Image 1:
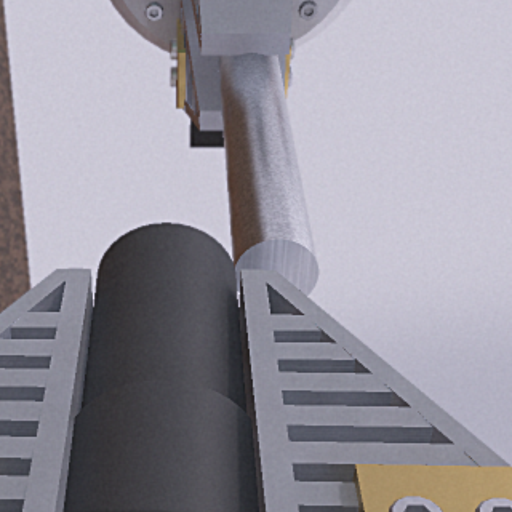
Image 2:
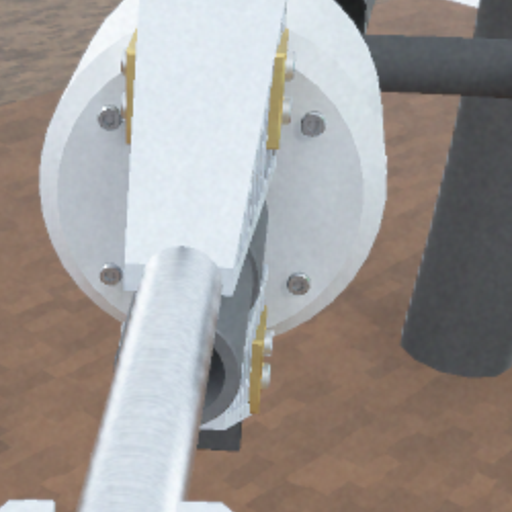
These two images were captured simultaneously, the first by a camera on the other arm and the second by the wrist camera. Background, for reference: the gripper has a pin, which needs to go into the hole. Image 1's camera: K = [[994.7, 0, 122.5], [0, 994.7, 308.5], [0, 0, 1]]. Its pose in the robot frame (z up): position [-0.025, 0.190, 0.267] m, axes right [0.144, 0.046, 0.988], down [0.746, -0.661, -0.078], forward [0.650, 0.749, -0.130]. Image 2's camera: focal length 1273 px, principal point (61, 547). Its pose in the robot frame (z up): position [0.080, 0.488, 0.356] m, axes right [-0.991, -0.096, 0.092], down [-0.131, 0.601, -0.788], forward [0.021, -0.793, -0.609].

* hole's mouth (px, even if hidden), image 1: (166, 280)
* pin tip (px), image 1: (276, 274)
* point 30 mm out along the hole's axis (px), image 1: (168, 180)
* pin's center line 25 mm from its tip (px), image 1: (264, 190)
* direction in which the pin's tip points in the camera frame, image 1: [-0.05, 0.60, -0.80]
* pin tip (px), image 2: (181, 284)
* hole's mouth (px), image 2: (176, 374)
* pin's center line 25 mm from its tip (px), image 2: (164, 363)
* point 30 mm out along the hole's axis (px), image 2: (155, 477)
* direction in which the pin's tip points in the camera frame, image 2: [0.17, -0.60, 0.78]
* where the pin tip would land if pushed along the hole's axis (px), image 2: (182, 281)
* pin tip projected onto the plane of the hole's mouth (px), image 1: (276, 279)
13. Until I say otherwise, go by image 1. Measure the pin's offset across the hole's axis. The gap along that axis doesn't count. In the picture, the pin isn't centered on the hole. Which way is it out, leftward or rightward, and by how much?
Rightward, 16.4 mm
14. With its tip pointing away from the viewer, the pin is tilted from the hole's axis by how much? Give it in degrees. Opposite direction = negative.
0
